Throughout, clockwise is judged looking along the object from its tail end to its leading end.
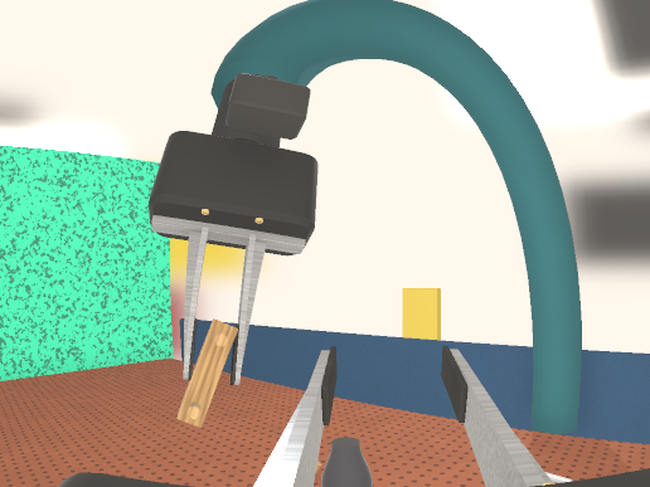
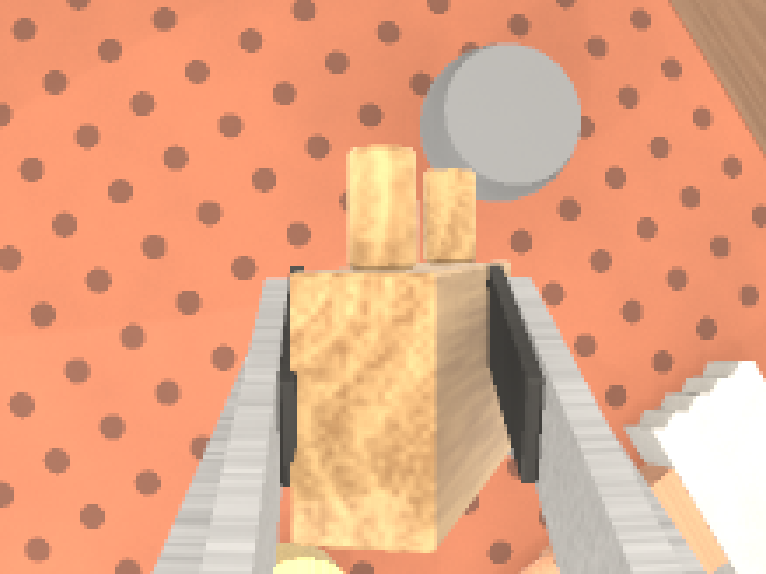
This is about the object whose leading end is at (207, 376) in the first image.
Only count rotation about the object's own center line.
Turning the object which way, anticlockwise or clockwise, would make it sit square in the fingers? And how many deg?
Clockwise, 15°
